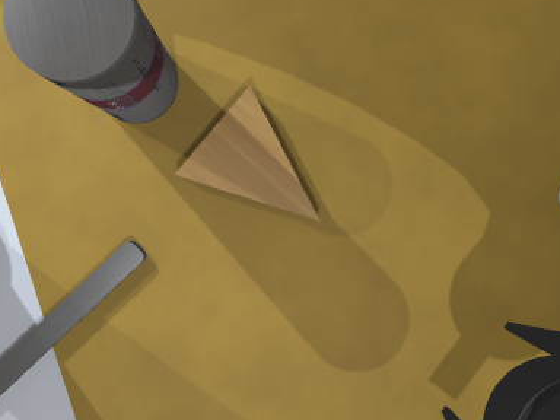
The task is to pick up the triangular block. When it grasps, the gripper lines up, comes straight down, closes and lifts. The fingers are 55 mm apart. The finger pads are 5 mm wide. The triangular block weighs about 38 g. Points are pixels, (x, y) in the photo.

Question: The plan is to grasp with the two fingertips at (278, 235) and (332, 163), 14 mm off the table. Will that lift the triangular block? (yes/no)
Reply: yes
